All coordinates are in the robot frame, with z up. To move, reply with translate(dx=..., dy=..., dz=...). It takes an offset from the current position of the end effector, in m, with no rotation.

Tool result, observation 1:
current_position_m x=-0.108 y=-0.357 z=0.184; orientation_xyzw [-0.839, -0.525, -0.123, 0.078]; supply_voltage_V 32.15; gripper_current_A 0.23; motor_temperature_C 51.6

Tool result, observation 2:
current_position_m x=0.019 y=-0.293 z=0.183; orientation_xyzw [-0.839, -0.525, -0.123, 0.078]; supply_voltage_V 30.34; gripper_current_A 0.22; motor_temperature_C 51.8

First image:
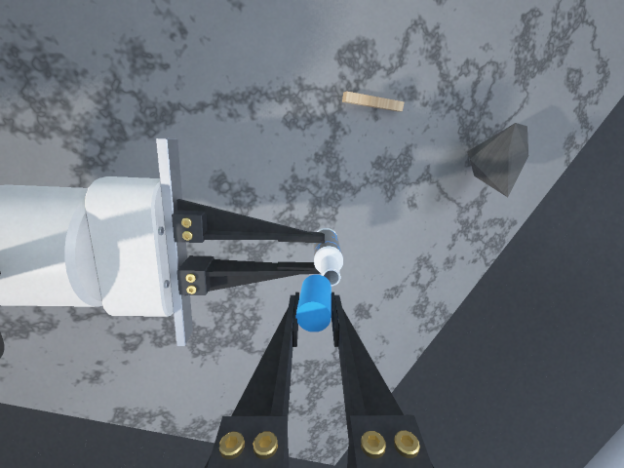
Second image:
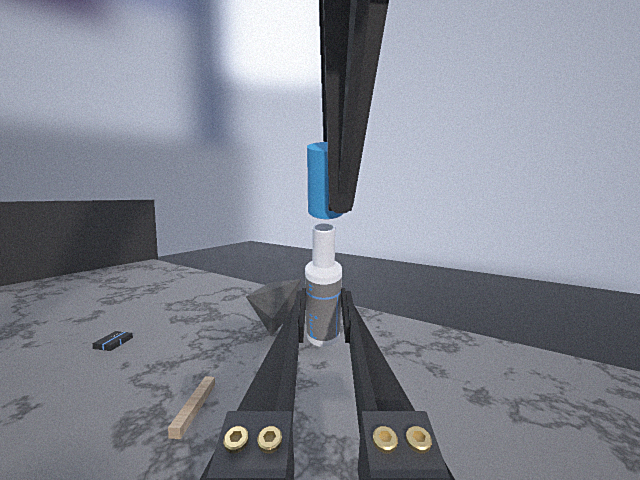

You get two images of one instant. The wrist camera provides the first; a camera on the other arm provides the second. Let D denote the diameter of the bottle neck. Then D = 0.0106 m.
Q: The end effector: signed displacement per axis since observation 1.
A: x=0.127 y=0.064 z=-0.001
